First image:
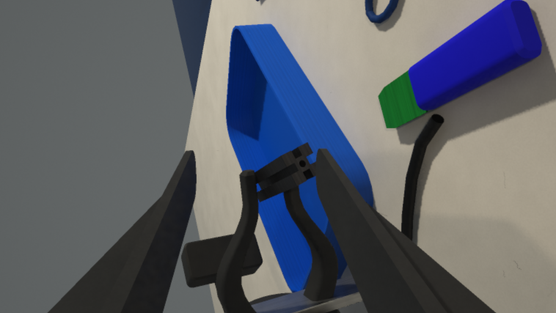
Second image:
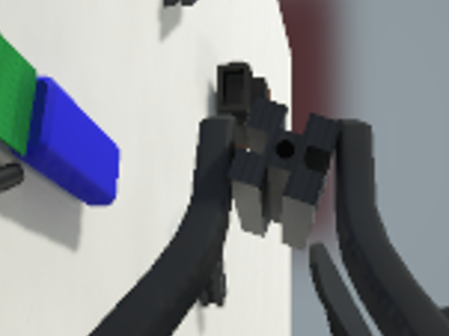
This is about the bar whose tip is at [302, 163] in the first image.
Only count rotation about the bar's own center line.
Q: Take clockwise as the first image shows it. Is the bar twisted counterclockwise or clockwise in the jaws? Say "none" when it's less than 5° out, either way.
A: Counterclockwise

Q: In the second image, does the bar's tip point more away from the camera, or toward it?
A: Away

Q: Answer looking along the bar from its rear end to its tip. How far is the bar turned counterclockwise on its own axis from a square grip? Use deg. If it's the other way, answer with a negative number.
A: -16

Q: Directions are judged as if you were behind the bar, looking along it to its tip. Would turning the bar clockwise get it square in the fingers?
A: No

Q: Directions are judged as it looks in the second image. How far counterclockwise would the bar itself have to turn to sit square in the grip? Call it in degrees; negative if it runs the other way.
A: 16
